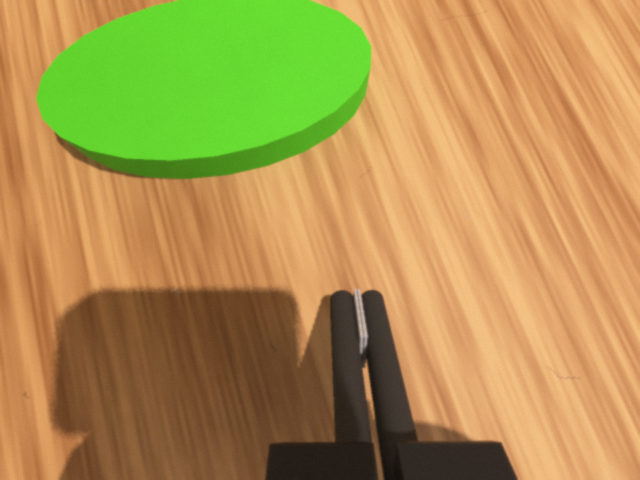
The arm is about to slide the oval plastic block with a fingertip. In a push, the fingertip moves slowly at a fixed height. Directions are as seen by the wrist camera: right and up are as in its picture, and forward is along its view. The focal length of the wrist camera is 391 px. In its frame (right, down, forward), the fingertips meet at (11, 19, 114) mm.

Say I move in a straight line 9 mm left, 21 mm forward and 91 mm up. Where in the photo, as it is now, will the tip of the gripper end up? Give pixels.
(323, 29)

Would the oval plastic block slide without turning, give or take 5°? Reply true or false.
false
